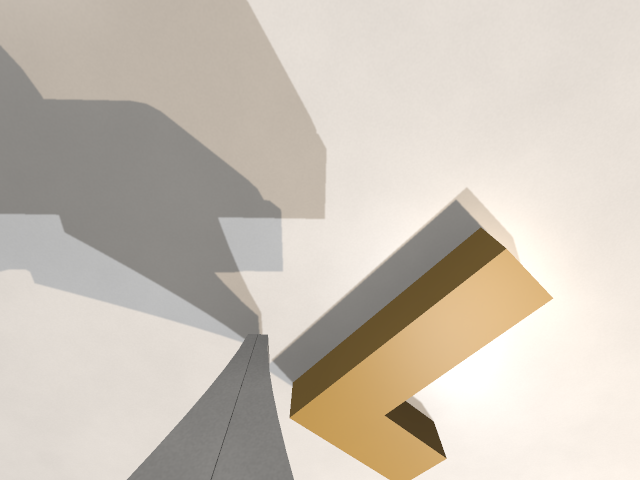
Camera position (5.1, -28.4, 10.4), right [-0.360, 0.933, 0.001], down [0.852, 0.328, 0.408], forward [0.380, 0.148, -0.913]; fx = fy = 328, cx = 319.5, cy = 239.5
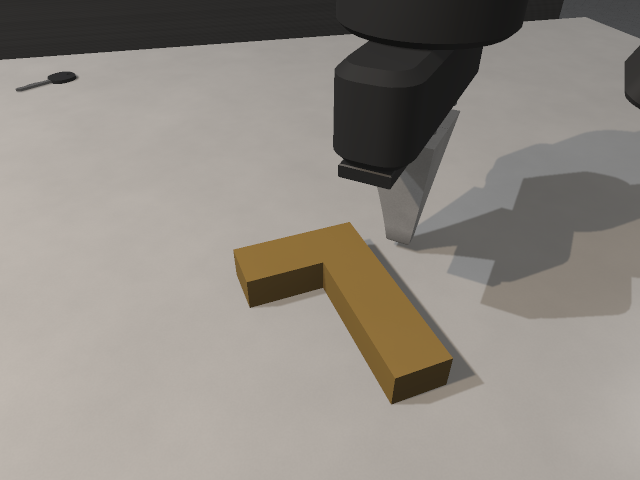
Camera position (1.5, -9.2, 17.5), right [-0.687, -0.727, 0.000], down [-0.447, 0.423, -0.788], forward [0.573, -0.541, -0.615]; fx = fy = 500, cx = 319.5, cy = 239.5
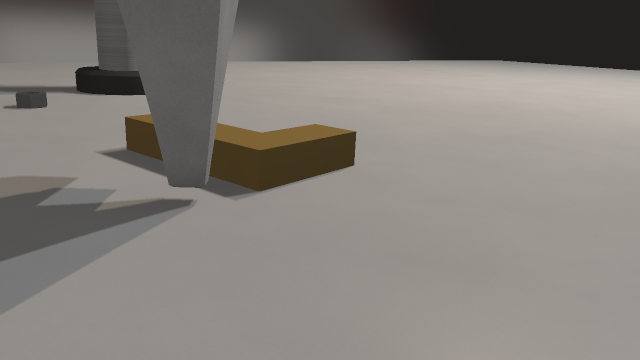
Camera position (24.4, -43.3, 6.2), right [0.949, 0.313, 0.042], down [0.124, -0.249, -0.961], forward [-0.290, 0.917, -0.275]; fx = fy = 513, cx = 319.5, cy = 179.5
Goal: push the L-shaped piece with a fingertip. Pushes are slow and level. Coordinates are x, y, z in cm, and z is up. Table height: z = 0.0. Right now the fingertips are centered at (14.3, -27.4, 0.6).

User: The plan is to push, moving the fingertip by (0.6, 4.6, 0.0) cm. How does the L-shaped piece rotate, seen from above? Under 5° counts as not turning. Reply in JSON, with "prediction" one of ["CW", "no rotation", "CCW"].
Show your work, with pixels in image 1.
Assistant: The push goes from (259, 345) to (361, 388).
In image 1, it goes mostly right.
The center of mass is at (398, 373). Projected to the push's height, it's at (397, 368).
The push's line passes below the center of mass.
Pushing right, below the center of mass, turns it counterclockwise.
Answer: {"prediction": "CCW"}

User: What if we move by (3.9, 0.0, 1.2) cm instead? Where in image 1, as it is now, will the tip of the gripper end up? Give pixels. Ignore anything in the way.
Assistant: (226, 438)

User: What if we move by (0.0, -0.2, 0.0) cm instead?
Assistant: (254, 344)

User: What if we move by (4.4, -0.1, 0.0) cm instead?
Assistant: (227, 418)

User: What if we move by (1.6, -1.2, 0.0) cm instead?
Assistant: (219, 367)
